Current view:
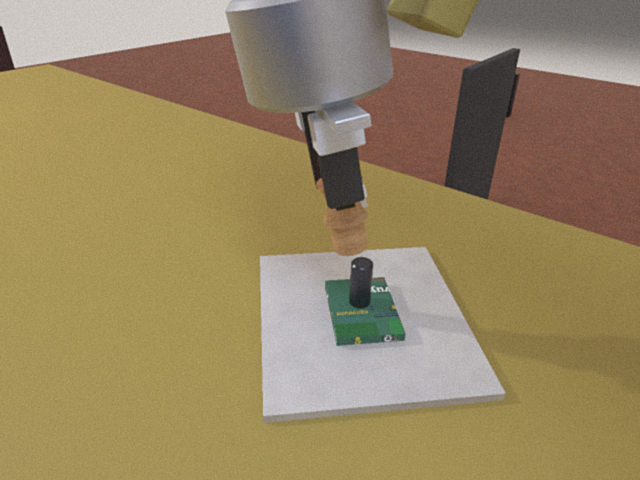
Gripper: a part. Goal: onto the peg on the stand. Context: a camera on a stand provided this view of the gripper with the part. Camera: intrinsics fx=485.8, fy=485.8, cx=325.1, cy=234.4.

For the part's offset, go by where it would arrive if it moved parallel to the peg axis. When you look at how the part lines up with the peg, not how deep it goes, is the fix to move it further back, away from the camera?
Yes
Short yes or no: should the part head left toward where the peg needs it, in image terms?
No
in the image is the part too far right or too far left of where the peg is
too far left
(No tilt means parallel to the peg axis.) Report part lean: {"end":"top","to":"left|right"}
{"end":"top","to":"left"}
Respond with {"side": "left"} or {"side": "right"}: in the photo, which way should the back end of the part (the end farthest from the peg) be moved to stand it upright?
{"side": "right"}
